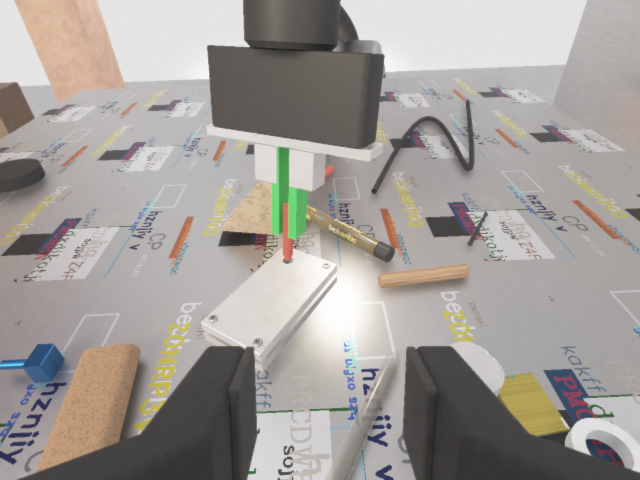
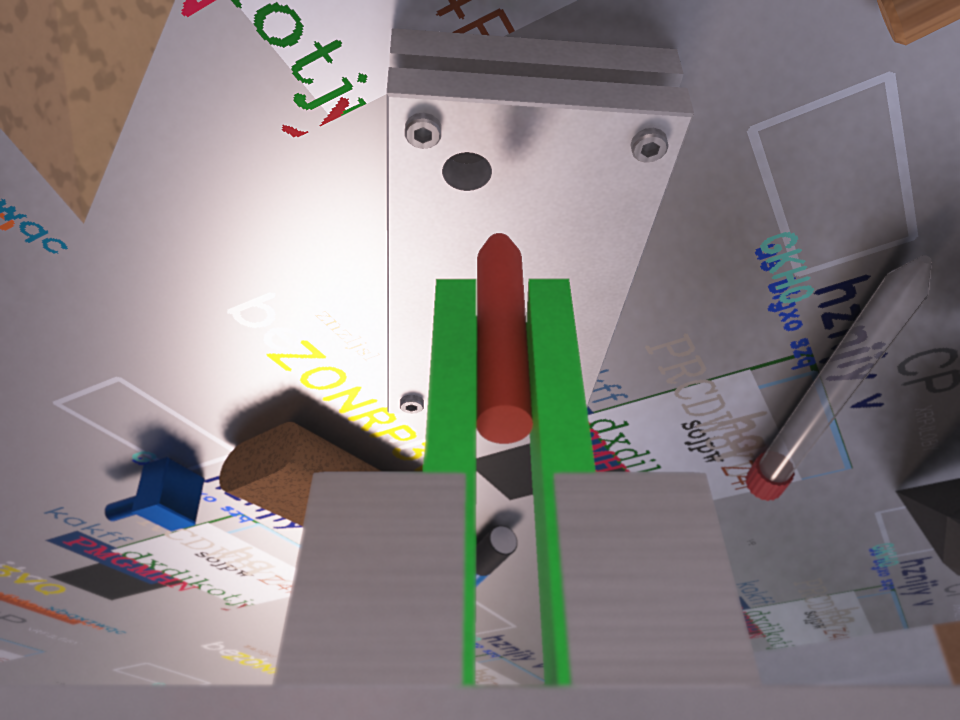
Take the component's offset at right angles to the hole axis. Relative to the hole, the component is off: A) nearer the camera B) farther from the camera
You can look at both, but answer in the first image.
A
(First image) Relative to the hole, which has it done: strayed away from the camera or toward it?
toward
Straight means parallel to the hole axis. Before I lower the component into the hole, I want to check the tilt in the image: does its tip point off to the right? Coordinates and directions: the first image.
No
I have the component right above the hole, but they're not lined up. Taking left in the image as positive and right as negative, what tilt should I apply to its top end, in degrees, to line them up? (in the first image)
6°
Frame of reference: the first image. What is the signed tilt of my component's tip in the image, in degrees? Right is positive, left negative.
-6°
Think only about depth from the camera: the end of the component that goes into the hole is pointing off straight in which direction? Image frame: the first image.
Toward the camera
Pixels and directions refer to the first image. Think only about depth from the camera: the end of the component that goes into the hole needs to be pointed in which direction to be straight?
Away from the camera
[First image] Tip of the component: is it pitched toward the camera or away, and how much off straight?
Toward, 10°
